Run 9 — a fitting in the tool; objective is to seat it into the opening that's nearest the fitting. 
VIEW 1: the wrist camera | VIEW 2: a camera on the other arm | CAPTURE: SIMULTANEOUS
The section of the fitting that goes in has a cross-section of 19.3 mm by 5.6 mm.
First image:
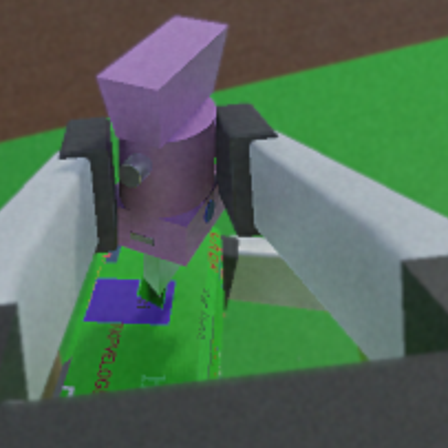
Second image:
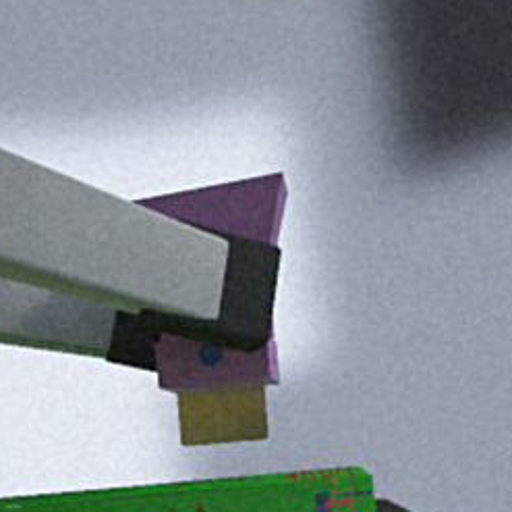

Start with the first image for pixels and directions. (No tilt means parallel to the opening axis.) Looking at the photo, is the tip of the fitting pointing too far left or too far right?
It's pointing too far left.
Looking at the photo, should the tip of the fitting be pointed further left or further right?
It should be pointed further right.
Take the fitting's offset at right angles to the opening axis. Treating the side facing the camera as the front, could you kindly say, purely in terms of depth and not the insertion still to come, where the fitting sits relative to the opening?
In front of it
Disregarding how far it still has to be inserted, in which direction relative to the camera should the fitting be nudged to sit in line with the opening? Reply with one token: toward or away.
away
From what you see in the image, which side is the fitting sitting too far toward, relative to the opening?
The right
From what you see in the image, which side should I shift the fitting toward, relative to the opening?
The left
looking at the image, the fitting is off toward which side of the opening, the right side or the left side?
the right side
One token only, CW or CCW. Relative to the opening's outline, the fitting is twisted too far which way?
CW
